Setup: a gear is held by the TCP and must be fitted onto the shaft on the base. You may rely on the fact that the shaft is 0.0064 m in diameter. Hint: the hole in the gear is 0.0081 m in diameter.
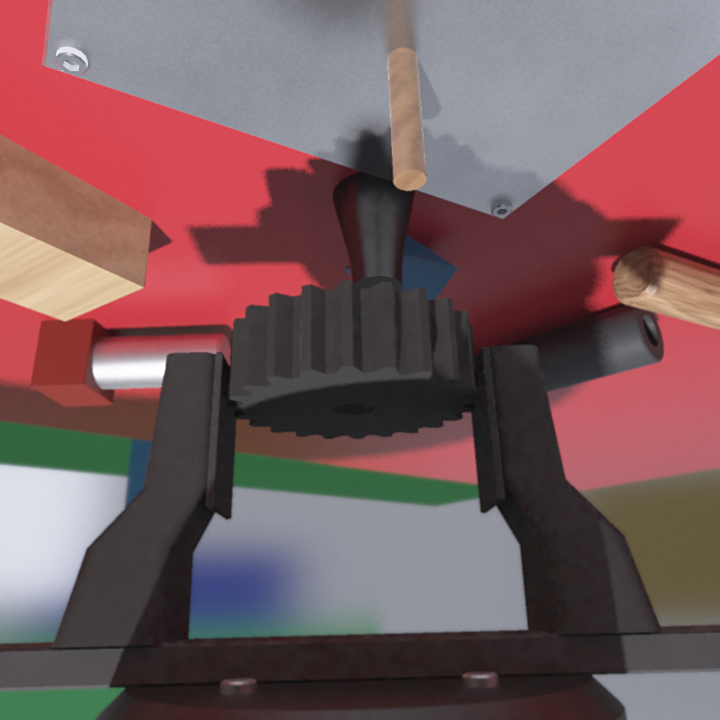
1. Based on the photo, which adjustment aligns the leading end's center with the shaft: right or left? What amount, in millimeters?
13 mm right
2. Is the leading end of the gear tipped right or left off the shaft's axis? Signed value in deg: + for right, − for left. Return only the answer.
0
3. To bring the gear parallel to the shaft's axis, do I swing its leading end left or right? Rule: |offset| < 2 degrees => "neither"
neither
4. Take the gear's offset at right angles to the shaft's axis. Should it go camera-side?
Yes.
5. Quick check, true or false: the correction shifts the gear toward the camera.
True
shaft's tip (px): (410, 180)
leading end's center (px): (352, 336)
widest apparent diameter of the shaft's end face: 33 px
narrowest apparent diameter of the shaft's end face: 20 px
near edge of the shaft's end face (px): (410, 169)
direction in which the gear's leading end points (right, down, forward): [-0.02, -0.93, 0.36]
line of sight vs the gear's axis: 67 degrees
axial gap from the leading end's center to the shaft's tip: 26 mm
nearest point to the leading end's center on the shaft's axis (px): (417, 299)
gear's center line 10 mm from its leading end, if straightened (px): (353, 383)
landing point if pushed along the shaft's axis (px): (350, 228)
